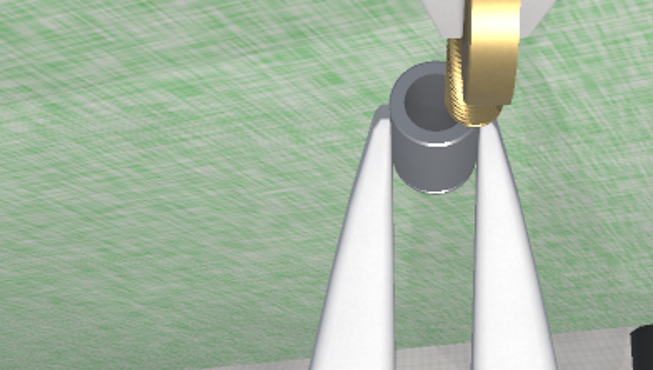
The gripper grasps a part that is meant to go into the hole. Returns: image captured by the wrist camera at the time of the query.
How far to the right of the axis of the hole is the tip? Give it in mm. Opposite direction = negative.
6.4
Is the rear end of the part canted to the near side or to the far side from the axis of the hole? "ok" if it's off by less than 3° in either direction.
ok
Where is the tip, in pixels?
(474, 101)
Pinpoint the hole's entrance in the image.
(435, 102)
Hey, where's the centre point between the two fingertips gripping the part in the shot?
(483, 17)
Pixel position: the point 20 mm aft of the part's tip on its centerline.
(479, 47)
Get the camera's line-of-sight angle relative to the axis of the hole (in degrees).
24
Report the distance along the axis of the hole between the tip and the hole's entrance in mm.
1.2 mm
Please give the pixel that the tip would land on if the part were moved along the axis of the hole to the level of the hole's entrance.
(473, 104)
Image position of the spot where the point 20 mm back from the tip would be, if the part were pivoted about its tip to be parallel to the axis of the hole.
(479, 47)
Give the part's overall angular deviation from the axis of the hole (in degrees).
0
